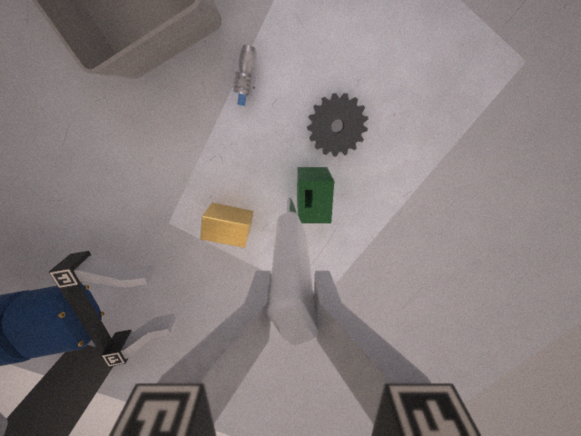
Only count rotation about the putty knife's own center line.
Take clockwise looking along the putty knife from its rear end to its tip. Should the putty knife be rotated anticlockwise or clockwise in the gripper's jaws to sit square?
Clockwise
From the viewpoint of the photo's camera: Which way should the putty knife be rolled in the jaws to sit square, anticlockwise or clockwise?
Clockwise
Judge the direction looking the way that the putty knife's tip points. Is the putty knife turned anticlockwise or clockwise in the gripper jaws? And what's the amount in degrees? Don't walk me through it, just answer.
Anticlockwise, 24°
